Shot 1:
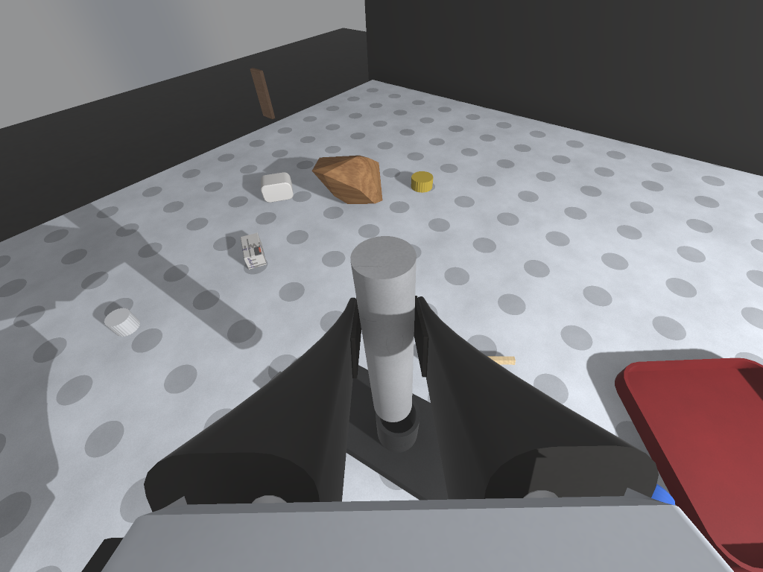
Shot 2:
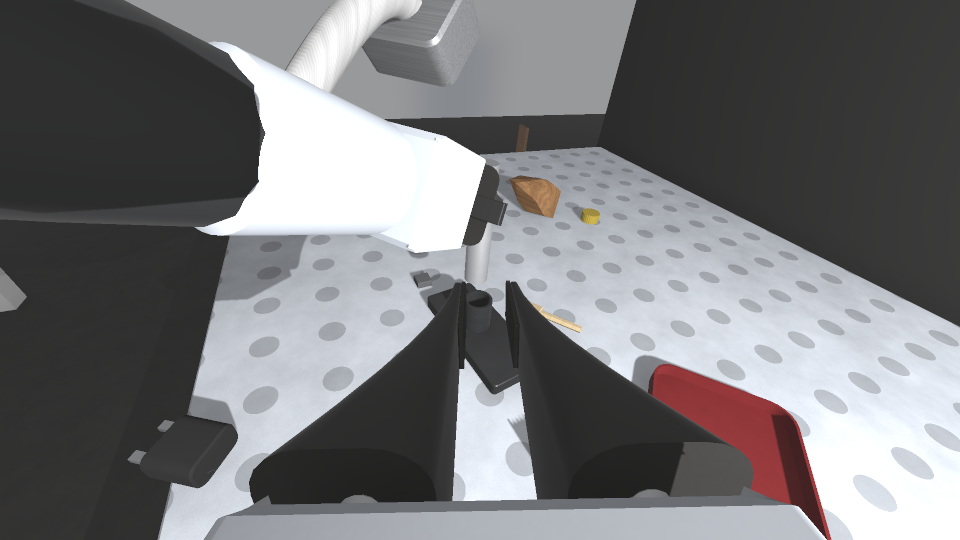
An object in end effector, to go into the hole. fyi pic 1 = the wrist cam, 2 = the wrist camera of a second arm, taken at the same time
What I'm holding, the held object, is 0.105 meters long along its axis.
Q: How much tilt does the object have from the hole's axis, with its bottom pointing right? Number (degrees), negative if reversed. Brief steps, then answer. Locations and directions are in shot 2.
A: Bottom at [475, 277]
50 mm back along its center line: [480, 228]
If it were straight, that would be at [479, 230]
The difference has a component of 0.0 px left
At about 1.2 px/mm, that's 0.0 / 1.2 = 0.0 mm
Its top leans asin(0.0 / 50) = 0° that way
Final answer: 0
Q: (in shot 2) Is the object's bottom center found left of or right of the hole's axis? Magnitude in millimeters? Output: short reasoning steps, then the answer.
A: Bottom at [475, 277], hole at [478, 299]
Gap along the axis ≈ 27.2 mm
Pushed straight in, it lands at [473, 300]
Its miss has a component of 4.6 px left
Scale that way ≈ 1.04 px/mm
Offset = 4.6 / 1.04 = 4.4 mm
Final answer: Left, 4.4 mm
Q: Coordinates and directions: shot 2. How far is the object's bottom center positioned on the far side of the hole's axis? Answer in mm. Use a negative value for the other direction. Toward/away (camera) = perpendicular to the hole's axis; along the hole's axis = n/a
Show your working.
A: Shot 2: bottom at [475, 277], hole at [478, 299]
Shot 1: bottom at [392, 403], hole at [397, 413]
Let g be the gap along the axis, d the offset away from shot 2's camera, and s the offset to the right in shot 2
s ≈ -4.4 mm
In shot 2 it looks 19.0 mm out along the axis: 0.75 g + 0.66 d + 0.01 s = 19.0
In shot 1 it looks 5.4 mm out along the axis: 0.34 g + 0.83 d + 0.44 s = 5.4
Solving: g = 27.5 mm, d = -2.4 mm
Final answer: -2.4
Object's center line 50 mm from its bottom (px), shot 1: [389, 352]
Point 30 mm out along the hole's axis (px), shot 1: [398, 393]
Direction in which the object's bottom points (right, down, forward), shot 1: [0.05, 0.70, 0.72]
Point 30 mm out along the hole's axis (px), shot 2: [480, 274]
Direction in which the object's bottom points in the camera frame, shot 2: [-0.08, 0.83, 0.55]
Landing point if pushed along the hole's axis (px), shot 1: [392, 420]
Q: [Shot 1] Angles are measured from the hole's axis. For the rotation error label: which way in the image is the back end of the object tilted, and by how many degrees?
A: Left, 2°
